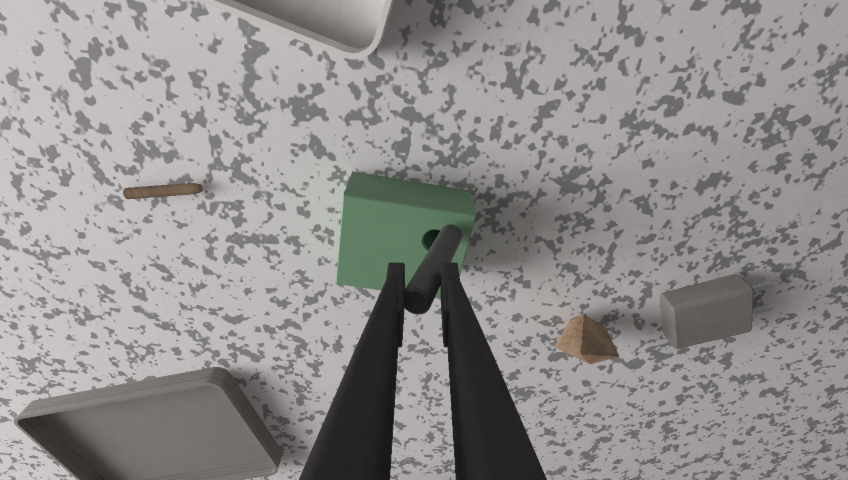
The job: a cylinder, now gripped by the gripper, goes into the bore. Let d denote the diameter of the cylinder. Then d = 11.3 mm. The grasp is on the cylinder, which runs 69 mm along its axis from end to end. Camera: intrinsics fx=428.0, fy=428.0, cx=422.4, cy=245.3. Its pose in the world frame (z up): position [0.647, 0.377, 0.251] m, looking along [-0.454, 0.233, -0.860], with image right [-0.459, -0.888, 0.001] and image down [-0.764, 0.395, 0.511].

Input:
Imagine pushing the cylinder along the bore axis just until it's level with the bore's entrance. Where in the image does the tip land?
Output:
(451,231)

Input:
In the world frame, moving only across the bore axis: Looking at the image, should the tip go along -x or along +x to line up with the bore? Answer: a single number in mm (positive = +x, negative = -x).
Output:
-1.3

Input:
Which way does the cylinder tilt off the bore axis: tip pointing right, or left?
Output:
right

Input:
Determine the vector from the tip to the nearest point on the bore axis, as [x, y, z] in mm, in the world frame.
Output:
[-1.3, 9.6, 0.0]

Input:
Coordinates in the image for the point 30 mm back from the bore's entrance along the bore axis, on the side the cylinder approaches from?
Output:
(437,274)

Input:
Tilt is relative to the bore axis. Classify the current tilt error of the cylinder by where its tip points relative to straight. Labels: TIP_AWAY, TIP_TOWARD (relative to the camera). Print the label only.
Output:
TIP_AWAY

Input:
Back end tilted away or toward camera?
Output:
toward

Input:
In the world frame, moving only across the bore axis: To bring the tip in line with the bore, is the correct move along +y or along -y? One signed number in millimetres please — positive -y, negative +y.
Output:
-9.6

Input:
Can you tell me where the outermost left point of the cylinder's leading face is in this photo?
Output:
(442,234)

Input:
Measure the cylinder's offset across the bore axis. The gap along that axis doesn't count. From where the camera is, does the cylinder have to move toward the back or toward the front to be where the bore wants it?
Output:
back

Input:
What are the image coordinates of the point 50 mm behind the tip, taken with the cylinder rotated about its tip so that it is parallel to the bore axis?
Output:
(458,294)

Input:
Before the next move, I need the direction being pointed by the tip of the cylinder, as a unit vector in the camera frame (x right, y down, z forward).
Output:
[0.25, -0.39, 0.89]

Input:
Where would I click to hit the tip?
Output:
(451,234)

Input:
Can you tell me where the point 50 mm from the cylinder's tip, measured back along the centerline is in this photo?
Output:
(427,279)

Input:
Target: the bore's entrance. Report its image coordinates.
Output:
(435,241)

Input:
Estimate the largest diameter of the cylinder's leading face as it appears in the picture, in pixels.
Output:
18 px

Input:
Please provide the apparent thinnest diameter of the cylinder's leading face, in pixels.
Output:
17 px

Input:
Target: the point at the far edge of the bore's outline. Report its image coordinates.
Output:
(436,251)

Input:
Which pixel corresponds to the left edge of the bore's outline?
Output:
(423,242)
